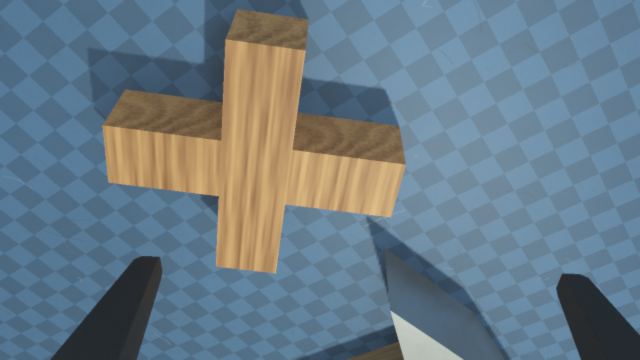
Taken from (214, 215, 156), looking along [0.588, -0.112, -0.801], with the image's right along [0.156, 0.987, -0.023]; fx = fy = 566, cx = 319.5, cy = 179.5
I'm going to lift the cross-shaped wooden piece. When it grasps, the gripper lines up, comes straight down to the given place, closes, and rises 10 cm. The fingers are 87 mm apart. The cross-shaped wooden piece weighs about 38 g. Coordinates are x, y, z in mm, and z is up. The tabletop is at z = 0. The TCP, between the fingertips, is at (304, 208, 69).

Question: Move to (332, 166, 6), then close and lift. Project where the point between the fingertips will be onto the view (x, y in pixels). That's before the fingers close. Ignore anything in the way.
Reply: (244, 207)

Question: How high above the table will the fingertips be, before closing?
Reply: 6 mm

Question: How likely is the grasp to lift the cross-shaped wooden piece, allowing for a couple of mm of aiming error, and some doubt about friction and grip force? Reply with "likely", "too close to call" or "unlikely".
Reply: likely

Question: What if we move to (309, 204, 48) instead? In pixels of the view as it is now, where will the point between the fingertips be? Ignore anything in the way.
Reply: (343, 228)

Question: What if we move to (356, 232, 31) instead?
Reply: (450, 295)

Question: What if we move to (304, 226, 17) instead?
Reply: (416, 136)

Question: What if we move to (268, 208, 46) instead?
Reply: (337, 77)

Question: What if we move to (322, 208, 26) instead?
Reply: (362, 210)

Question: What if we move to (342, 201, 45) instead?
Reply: (348, 308)
